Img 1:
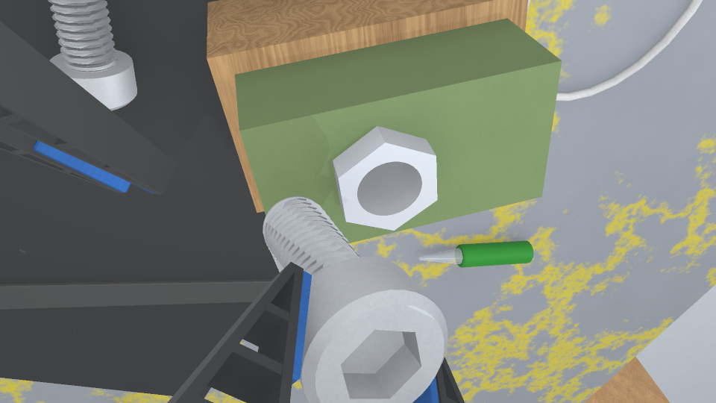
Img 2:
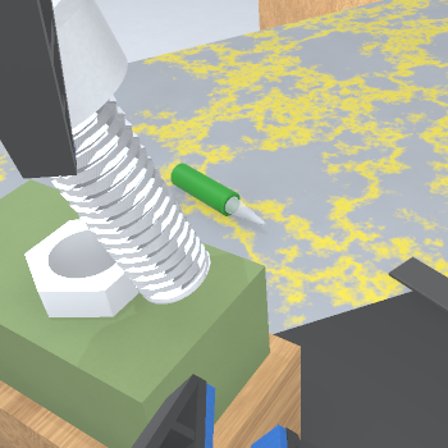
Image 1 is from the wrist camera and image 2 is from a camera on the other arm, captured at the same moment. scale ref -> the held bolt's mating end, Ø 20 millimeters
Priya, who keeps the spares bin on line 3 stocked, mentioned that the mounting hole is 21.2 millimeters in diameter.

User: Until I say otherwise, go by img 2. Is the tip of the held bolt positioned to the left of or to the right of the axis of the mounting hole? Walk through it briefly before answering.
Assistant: Tip at (175, 274), mounting hole at (86, 252)
Gap along the axis ≈ 4.7 mm
Pushed straight in, it lands at (178, 288)
Its miss has a component of 79.3 px right
Scale that way ≈ 3.8 px/mm
Offset = 79.3 / 3.8 = 20.9 mm
Answer: right
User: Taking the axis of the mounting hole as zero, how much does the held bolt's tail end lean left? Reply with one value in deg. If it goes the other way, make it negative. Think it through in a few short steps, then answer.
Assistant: Tip at (175, 274)
30 mm back along its center line: (114, 185)
If it were straight, that would be at (154, 170)
The difference has a component of 42.9 px left
At about 4.73 px/mm, that's 42.9 / 4.73 = 9.1 mm
Its tail end leans asin(9.1 / 30) = 18° that way, so its tip points right
Answer: 18
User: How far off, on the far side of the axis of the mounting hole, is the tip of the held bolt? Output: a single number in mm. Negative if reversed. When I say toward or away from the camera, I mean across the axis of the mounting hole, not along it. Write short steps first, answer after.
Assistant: Img 2: tip at (175, 274), mounting hole at (86, 252)
Img 1: tip at (293, 225), mounting hole at (389, 189)
Let g be the gap along the axis, d the offset away from img 2's camera, and s the offset to the right in img 2
s ≈ 20.9 mm
In img 2 it looks -11.5 mm out along the axis: 0.8 g + 0.6 d - 0.05 s = -11.5
In img 1 it looks -31.1 mm across the axis (right is positive): 0.6 d - 0.8 s = -31.1
Solving: g = 4.9 mm, d = -24.0 mm
Answer: -24.0
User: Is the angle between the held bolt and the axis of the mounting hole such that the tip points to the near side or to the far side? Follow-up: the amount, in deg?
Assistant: 0 degrees
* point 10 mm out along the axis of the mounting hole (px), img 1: (398, 209)
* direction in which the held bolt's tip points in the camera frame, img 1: [-0.36, -0.36, 0.86]
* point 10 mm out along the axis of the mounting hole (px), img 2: (76, 223)
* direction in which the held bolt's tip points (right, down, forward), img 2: [0.36, 0.61, 0.70]
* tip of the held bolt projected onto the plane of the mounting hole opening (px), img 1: (292, 215)
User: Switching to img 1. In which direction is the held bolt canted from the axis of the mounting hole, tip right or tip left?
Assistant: left
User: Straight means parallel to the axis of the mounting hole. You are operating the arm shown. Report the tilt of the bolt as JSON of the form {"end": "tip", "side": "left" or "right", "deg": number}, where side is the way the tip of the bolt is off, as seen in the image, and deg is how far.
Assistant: {"end": "tip", "side": "left", "deg": 12}
